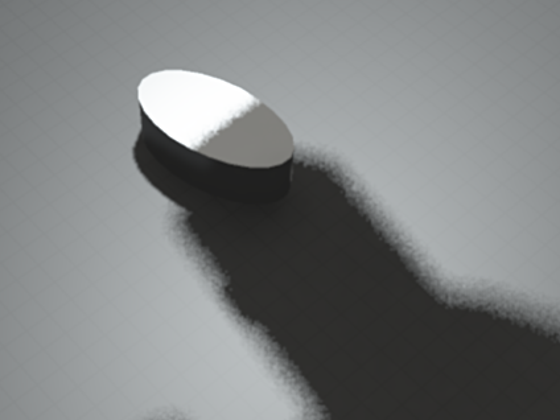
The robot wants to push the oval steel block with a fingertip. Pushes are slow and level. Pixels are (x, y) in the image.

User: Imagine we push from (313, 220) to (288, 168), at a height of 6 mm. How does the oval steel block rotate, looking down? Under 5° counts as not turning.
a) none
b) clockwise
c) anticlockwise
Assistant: c

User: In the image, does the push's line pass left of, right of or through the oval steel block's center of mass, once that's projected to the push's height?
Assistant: Right of it

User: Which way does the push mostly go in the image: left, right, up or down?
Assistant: up
